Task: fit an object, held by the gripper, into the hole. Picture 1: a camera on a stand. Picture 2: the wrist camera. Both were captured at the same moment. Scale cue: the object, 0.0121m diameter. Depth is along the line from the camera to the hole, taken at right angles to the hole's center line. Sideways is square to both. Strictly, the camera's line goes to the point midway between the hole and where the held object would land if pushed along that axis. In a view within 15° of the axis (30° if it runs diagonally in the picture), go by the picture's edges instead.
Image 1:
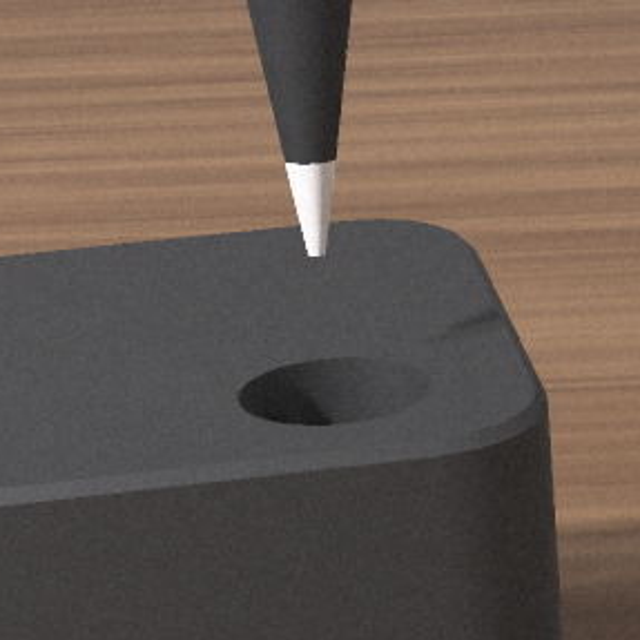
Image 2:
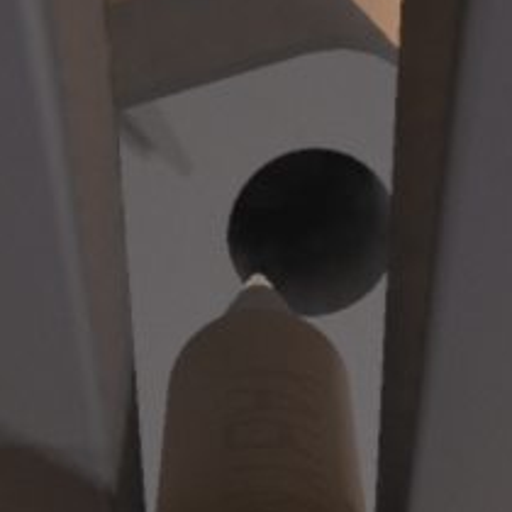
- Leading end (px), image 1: (316, 254)
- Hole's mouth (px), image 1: (334, 390)
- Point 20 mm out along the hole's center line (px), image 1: (311, 118)
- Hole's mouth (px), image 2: (312, 233)
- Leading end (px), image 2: (257, 282)
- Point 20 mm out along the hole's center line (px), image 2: (351, 304)
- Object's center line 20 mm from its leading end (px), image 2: (258, 363)
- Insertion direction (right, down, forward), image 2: [-0.11, -0.42, 0.90]
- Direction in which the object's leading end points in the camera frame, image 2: [0.00, -0.42, 0.91]
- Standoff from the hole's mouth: 8 mm
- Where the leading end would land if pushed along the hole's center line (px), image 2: (245, 253)
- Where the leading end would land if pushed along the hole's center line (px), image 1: (326, 364)
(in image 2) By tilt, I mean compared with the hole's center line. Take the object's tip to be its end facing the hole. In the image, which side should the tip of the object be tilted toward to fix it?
Left
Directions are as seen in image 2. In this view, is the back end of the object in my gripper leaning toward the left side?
Yes
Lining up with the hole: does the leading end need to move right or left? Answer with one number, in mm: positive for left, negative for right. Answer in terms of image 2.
-5
